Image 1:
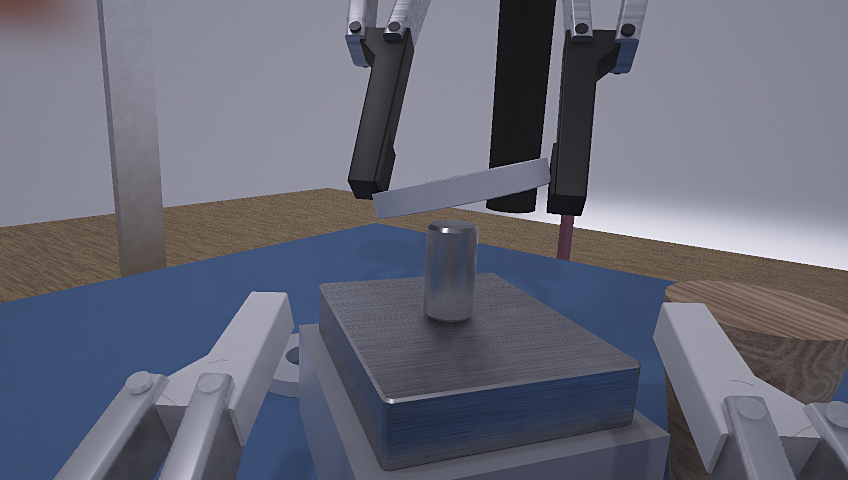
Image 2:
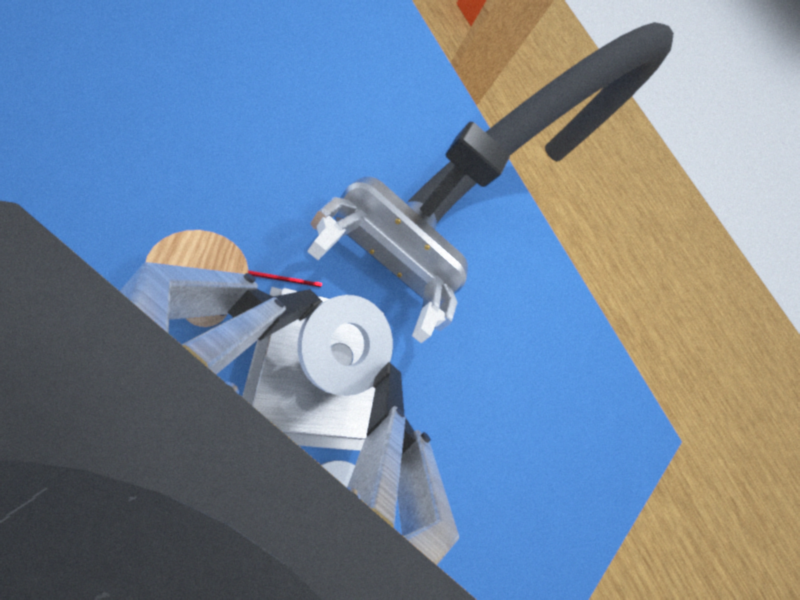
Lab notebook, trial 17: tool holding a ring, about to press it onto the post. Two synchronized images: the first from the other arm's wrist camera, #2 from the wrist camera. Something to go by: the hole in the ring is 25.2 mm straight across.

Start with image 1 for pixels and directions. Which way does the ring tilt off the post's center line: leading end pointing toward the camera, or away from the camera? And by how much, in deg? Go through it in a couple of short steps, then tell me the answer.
If it were straight, the ring would be seen about 81° from end-on
It's seen about 87° from end-on
Its rear end leans 87 - 81 = 6° away from the camera, so its leading end points toward the camera
So: 6° toward
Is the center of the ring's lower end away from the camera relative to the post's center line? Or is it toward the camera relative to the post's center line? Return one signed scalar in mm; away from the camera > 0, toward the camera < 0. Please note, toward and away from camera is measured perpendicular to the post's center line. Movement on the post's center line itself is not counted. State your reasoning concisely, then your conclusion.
Image 1: leading end at [462, 199], post at [453, 224]
Image 2: leading end at [345, 344], post at [340, 356]
Let g be the gap along the axis, d the offset away from image 1's camera, and s the offset to the right in image 1
s ≈ 2.6 mm
In image 1 it looks 8.2 mm out along the axis: 0.98 g + 0.2 d = 8.2
In image 2 it looks 6.1 mm out along the axis: 0.34 g - 0.89 d - 0.29 s = 6.1
Solving: g = 9.2 mm, d = -4.2 mm
So: -4.2
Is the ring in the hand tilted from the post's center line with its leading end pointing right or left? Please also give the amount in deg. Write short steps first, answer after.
Leading end at [462, 199]
10 mm back along its center line: [456, 169]
If it were straight, that would be at [464, 168]
The difference has a component of 8.0 px left
At about 3.09 px/mm, that's 8.0 / 3.09 = 2.6 mm
Its rear end leans asin(2.6 / 10) = 15° that way, so its leading end points right
So: 15° right
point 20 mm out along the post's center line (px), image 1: [456, 164]
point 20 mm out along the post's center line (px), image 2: [350, 348]
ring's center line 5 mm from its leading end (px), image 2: [348, 344]
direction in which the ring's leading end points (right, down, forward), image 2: [-0.57, 0.12, 0.81]
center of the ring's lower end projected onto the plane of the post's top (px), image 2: [340, 348]
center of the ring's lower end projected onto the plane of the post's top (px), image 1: [460, 227]
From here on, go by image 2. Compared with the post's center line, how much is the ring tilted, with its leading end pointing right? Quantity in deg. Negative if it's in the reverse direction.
-10
